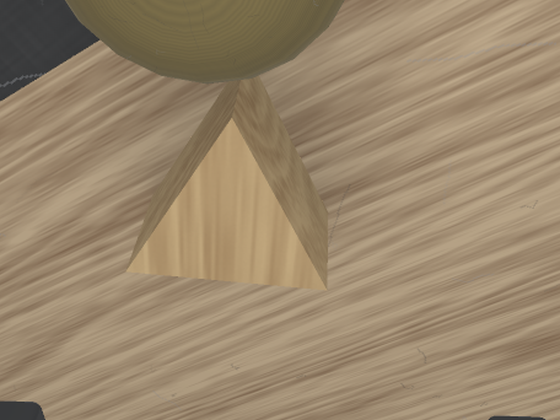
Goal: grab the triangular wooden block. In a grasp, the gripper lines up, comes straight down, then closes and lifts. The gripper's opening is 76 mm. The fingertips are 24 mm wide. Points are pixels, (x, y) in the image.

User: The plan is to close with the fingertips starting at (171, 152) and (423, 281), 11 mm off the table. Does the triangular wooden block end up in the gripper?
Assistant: Yes
